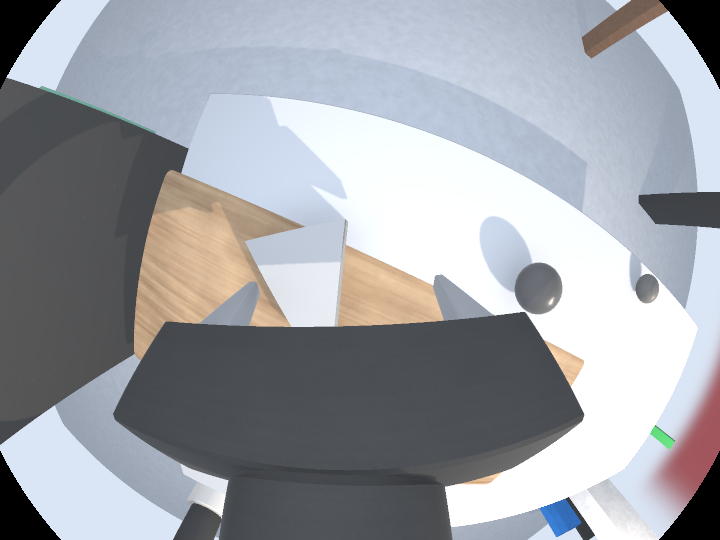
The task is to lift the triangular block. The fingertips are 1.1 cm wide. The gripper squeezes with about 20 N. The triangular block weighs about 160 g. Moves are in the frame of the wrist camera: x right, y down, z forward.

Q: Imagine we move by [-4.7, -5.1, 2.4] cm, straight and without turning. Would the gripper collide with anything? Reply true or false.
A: false

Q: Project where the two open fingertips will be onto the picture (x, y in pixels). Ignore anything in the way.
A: [218, 218] and [357, 207]

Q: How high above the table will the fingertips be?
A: 2.4 cm

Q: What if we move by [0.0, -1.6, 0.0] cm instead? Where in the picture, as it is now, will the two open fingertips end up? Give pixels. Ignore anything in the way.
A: [258, 262] and [433, 255]

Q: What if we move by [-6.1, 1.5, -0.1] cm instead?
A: [185, 306] and [333, 307]
